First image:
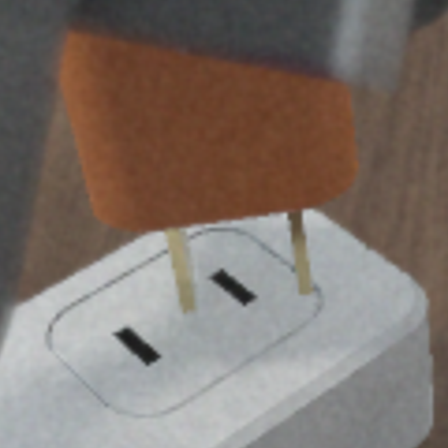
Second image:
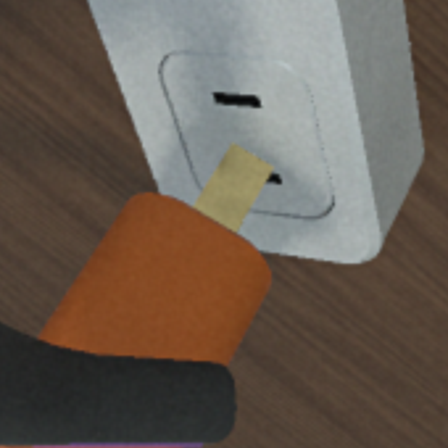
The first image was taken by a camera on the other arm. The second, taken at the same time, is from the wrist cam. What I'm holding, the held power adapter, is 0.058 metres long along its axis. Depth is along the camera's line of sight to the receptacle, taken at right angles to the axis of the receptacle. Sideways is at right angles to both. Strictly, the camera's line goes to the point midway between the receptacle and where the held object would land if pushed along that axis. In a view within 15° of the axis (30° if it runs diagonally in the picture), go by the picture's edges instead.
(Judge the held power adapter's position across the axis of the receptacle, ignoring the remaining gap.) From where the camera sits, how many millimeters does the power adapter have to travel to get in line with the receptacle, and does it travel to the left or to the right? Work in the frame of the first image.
7.0 mm, to the left
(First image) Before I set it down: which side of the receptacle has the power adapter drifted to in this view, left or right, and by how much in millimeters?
Right, 7.0 millimeters
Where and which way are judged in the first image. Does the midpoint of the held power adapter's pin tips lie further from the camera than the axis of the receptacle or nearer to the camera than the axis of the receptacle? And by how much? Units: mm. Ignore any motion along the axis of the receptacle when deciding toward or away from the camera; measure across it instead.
Further, 1.0 mm
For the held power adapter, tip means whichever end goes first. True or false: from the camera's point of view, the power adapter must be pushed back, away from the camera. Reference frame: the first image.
False
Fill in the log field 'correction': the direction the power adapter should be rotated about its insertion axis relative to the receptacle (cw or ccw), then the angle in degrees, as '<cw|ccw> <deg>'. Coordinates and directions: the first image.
ccw 34
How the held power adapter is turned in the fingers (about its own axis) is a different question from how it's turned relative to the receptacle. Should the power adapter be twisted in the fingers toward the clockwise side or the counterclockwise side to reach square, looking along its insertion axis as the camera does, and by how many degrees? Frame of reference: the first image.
the clockwise side, 30 degrees
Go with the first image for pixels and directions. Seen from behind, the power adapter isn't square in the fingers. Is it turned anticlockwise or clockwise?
anticlockwise
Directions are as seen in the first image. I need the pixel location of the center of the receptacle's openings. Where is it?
(186, 315)
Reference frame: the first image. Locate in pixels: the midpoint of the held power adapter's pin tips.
(247, 286)
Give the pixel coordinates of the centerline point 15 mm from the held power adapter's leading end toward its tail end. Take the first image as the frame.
(228, 180)
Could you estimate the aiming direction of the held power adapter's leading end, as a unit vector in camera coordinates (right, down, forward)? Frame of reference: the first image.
[0.05, 0.80, 0.59]
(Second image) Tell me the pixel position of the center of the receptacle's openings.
(248, 139)
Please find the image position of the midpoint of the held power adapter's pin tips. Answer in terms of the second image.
(237, 184)
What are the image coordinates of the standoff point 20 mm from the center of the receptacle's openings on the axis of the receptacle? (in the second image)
(183, 246)
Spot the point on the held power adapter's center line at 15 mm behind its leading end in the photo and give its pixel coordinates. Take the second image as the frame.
(191, 261)
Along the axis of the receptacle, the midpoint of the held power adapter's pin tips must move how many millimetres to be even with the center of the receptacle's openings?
1.6 mm
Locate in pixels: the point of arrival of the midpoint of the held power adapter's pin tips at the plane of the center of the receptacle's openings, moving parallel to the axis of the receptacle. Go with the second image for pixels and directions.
(242, 176)
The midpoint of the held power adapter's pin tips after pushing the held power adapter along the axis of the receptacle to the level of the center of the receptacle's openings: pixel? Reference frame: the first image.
(248, 297)
